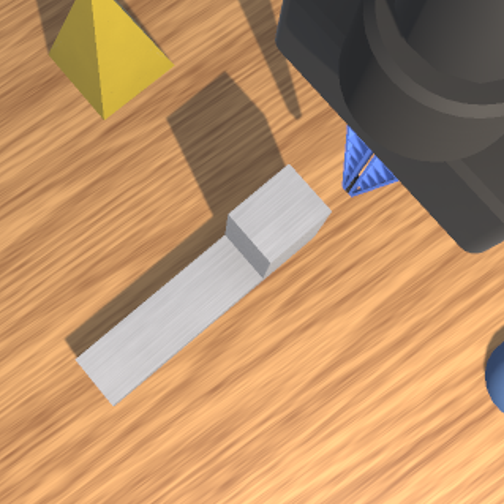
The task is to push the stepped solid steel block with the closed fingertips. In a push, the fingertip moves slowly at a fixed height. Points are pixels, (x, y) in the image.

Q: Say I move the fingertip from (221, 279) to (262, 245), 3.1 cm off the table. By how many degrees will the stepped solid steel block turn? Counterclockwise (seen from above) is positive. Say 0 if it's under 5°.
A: 0
